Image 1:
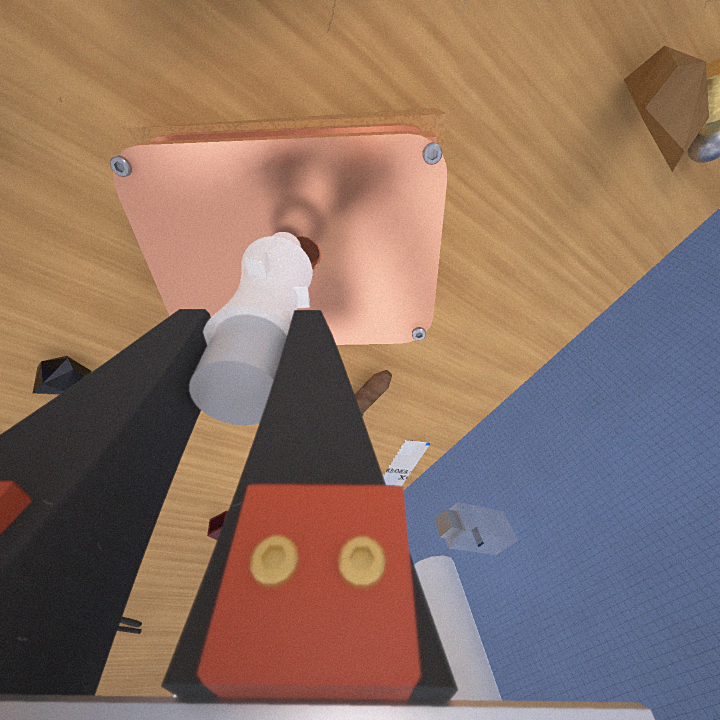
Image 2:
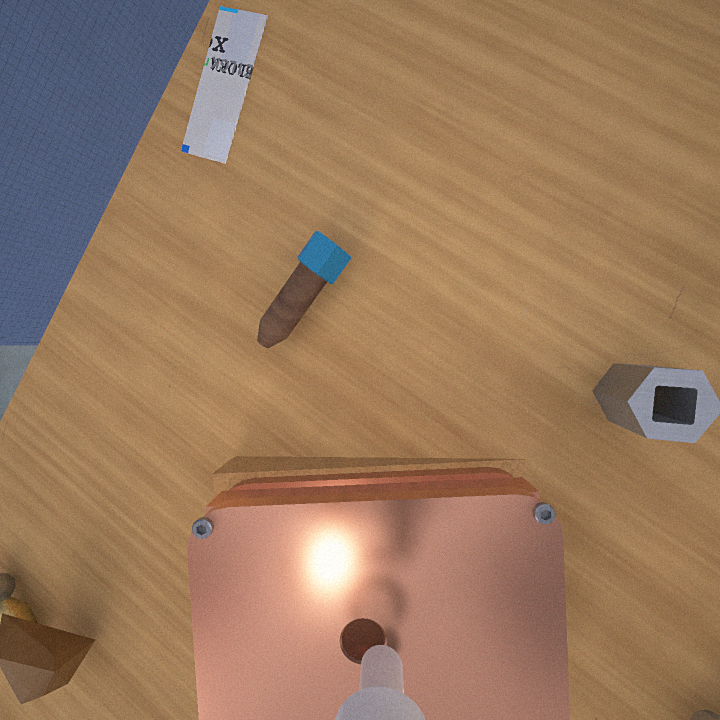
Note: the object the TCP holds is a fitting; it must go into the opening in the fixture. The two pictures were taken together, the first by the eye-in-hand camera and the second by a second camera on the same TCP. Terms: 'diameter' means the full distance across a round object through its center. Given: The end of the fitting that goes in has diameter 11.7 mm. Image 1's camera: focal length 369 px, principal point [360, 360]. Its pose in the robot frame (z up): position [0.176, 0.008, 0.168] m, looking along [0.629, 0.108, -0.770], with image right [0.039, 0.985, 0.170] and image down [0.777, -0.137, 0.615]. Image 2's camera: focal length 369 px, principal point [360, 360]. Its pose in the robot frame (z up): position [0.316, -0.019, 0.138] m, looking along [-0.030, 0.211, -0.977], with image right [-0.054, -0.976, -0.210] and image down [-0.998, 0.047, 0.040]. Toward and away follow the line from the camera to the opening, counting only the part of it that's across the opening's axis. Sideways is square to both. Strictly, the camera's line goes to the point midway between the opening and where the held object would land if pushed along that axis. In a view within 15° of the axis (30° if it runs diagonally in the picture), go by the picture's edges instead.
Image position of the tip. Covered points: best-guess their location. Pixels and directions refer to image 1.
[284, 247]

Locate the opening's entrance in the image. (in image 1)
[302, 254]

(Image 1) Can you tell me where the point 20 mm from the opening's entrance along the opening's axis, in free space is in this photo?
[293, 279]

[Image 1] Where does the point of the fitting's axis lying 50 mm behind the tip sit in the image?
[259, 326]

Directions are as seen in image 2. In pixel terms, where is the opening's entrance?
[363, 641]

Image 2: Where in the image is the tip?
[381, 663]

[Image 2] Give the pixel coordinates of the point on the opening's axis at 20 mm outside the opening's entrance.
[362, 707]

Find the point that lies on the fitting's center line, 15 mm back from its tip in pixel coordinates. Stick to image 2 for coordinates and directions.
[381, 716]

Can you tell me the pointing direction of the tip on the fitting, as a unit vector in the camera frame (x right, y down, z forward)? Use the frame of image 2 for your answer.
[0.07, -0.03, 1.00]

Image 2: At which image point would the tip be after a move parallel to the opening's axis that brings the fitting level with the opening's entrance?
[381, 654]

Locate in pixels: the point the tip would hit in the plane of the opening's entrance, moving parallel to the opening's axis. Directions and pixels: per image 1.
[286, 244]

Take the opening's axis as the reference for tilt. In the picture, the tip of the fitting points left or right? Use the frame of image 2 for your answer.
right

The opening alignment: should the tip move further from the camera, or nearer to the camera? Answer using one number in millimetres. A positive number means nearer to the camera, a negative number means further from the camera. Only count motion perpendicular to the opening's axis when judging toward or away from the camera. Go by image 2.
+3.9

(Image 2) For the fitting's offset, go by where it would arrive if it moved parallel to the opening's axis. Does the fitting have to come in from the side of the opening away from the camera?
Yes

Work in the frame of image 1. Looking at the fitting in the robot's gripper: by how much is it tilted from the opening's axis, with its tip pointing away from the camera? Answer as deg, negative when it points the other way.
+1
